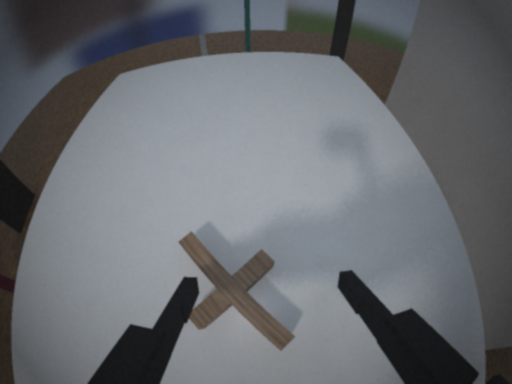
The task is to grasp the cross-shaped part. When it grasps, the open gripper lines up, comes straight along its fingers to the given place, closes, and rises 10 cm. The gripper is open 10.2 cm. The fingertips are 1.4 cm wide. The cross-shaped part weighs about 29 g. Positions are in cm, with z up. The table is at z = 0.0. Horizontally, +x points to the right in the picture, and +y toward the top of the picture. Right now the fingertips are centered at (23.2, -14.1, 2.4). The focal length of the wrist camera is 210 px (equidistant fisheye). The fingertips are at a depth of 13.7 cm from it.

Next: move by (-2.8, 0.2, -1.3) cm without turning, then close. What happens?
It's held firmly, and lifts cleanly.

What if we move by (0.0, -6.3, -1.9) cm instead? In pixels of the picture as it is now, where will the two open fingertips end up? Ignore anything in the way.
(201, 363) and (334, 356)

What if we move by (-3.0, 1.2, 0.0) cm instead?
(163, 265) and (298, 266)

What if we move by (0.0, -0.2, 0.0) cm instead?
(198, 287) and (338, 281)

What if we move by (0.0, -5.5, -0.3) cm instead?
(195, 357) and (342, 350)

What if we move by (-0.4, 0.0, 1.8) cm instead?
(185, 280) and (342, 274)

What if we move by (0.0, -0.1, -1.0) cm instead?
(201, 288) and (333, 283)
